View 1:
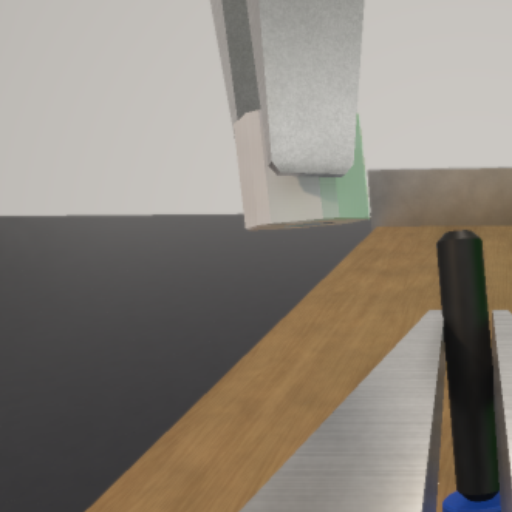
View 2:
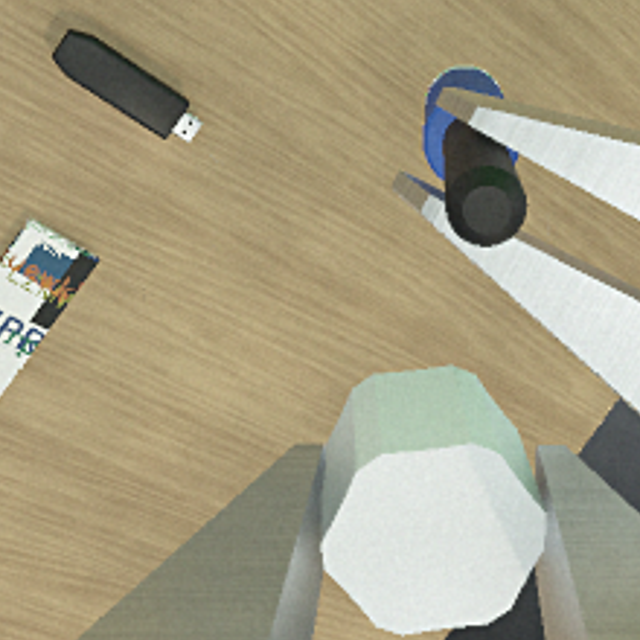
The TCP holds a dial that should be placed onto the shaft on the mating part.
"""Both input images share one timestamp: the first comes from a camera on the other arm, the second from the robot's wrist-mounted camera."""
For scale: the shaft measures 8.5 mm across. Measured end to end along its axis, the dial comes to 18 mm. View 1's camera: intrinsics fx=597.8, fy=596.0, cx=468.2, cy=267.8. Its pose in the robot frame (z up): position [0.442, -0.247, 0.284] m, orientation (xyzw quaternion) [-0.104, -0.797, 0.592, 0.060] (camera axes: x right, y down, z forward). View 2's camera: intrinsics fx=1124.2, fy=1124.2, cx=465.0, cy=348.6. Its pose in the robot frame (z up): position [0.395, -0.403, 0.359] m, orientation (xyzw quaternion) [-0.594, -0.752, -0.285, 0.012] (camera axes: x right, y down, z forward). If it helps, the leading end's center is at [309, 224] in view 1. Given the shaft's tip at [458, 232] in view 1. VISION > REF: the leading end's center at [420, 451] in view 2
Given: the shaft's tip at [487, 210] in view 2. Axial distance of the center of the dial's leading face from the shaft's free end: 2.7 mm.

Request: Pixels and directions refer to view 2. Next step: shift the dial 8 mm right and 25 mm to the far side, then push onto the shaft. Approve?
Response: No. That move goes the wrong way. Swing the dial's tail end 5° left and 4° to the near side, pivoting on its leading end. Shift the dial 8 mm right and 25 mm to the near side. Then guide it straight on.
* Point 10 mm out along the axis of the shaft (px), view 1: [453, 179]
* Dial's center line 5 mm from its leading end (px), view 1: [306, 196]
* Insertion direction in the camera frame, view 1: [0.08, 0.99, -0.06]
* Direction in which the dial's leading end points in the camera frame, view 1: [0.10, 0.99, 0.05]
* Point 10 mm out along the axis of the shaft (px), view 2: [491, 231]
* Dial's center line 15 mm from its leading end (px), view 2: [433, 524]
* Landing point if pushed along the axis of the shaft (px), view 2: [421, 441]
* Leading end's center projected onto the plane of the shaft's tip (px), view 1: [310, 240]
